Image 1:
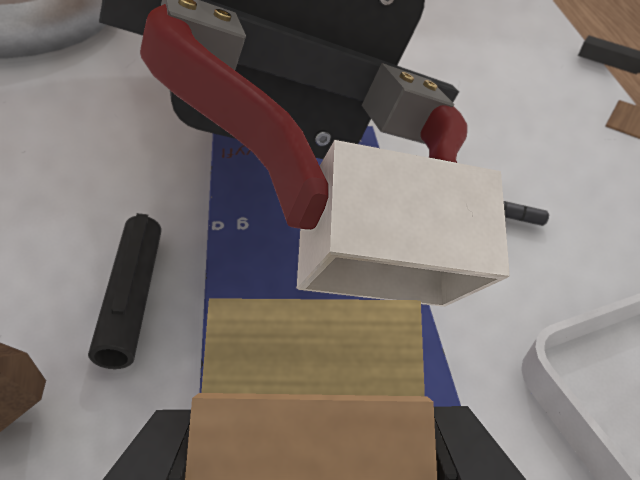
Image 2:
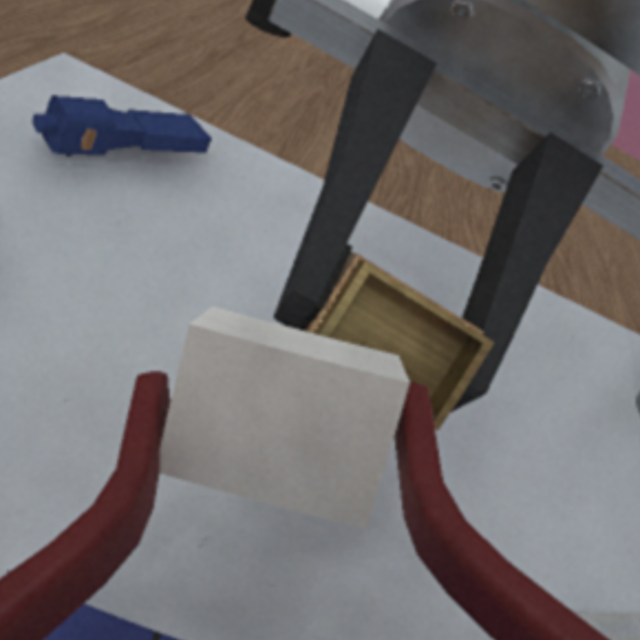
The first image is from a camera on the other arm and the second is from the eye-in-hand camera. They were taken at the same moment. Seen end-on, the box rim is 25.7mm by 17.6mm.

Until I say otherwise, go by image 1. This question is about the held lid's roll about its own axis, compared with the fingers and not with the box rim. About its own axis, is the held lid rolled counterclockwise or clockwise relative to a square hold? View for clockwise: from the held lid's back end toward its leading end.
Clockwise
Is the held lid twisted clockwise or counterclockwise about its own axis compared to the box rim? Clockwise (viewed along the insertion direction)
Counterclockwise
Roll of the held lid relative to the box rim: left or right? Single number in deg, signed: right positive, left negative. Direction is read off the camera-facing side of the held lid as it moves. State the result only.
+17
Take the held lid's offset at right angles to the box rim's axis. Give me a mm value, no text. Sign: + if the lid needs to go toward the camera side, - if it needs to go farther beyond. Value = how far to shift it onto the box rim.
16
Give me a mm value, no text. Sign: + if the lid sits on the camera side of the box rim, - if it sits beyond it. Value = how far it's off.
-16
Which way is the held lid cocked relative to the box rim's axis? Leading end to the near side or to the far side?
Near side
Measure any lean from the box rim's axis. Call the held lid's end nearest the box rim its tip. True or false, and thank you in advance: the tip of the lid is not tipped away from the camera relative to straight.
True
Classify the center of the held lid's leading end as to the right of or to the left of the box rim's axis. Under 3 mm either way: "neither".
Right
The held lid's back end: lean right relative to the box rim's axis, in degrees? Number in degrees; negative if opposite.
+1
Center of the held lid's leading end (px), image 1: (395,284)
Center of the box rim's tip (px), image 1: (316,312)
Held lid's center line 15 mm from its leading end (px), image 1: (395,202)
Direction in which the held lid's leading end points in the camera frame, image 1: [-0.05, 0.93, -0.36]
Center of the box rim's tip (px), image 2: (402,348)
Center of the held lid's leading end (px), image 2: (288,396)
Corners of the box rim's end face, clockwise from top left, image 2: (364,262), (494,342), (438,430), (307,353)
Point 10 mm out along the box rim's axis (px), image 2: (411,358)
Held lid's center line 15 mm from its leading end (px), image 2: (281,422)
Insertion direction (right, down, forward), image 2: [-0.07, 0.05, 1.00]
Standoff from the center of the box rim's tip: 8 mm
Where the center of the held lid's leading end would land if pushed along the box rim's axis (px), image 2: (288,386)
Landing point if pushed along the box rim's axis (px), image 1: (397,329)
